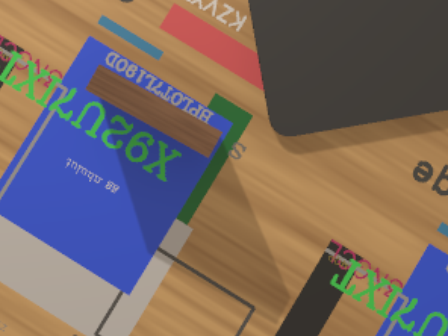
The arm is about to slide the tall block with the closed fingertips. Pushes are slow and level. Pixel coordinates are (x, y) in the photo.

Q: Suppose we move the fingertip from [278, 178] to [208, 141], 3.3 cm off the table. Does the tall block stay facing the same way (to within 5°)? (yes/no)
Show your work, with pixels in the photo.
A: In the photo, it goes mostly left.
The center of mass is at [156, 113].
The push's line passes through the center of mass.
Pushing left, through the center of mass, slides it with almost no turn.
Answer: yes
